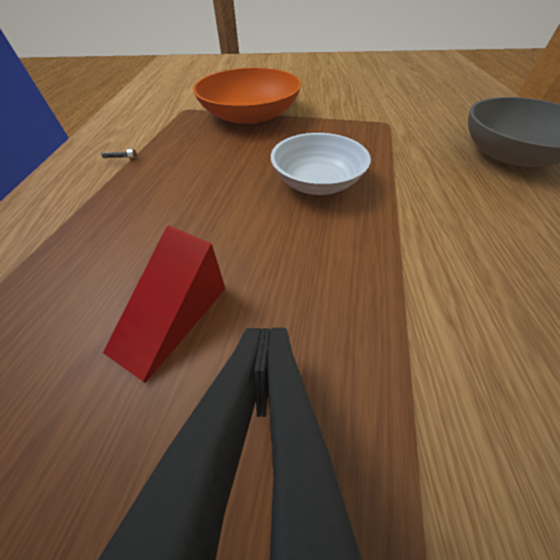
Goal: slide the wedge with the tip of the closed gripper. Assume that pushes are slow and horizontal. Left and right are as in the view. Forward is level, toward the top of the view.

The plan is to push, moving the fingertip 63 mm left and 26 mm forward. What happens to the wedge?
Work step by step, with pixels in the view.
The push goes from (266, 346) to (160, 306).
In the view, it goes mostly left.
The center of mass is at (174, 293).
The push's line passes below the center of mass.
Pushing left, below the center of mass, turns it clockwise.
Answer: It slides, and turns clockwise by about 40° (seen from above).

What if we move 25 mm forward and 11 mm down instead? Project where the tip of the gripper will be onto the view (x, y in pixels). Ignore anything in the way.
(268, 315)

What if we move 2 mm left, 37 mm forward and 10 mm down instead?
(265, 298)

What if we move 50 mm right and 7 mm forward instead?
(358, 334)
